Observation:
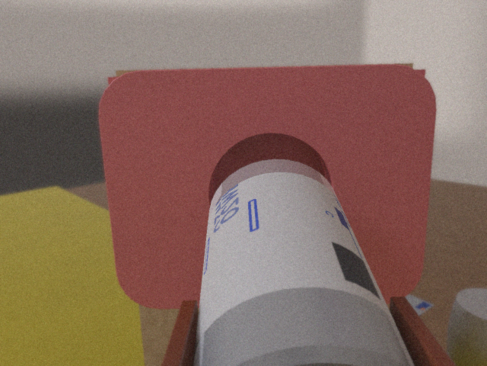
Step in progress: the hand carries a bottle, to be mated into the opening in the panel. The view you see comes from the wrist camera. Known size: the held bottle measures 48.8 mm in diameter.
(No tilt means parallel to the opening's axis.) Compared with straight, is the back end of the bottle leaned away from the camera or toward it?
Away from the camera
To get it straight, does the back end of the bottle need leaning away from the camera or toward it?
Toward the camera
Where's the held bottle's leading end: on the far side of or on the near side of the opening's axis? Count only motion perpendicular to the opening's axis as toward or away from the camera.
Far side
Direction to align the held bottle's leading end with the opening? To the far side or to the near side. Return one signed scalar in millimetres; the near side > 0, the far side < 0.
2.1
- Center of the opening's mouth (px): (271,195)
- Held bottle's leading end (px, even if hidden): (273,214)
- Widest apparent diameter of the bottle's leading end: 117 px
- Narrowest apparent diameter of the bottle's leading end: 98 px
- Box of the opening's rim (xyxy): [208, 133, 333, 253]
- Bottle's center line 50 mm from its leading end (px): (290,320)
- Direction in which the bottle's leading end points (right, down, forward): [-0.04, -0.48, 0.88]
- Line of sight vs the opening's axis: 16 degrees
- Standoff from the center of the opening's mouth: 19.2 mm
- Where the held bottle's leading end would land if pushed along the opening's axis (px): (271,200)
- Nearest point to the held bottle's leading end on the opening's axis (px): (273,209)
